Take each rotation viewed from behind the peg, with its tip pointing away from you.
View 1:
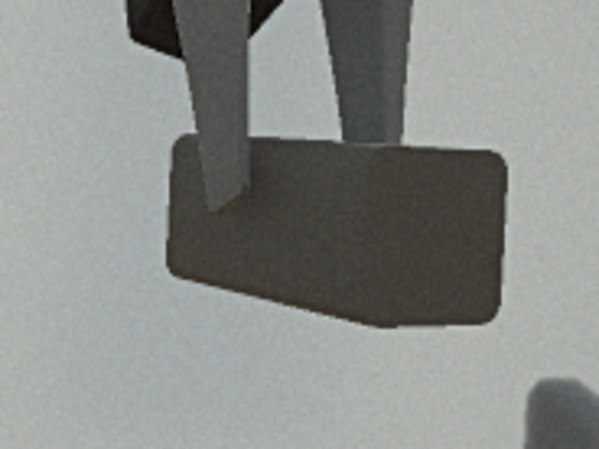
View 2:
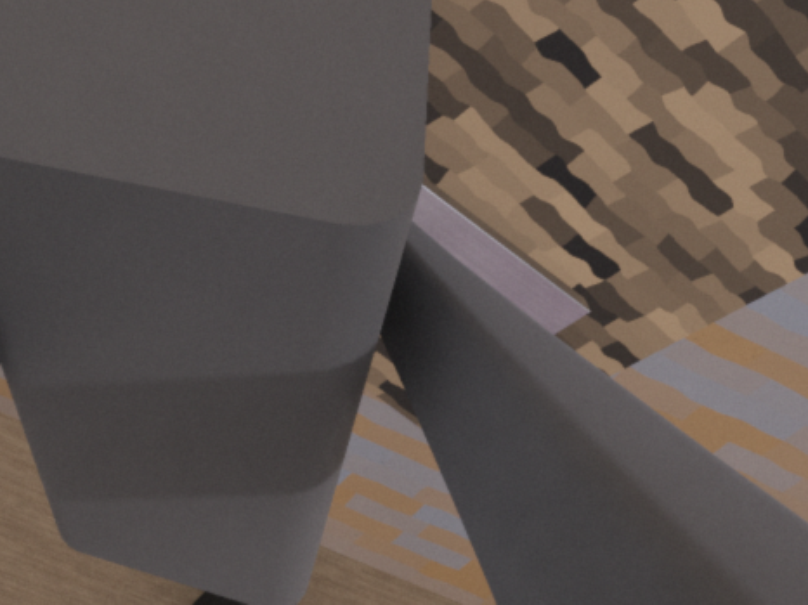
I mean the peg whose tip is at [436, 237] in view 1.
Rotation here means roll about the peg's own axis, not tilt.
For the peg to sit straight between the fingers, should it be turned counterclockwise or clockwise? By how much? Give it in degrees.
Counterclockwise, 15°
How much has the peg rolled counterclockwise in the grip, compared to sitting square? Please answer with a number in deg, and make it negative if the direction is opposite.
-15
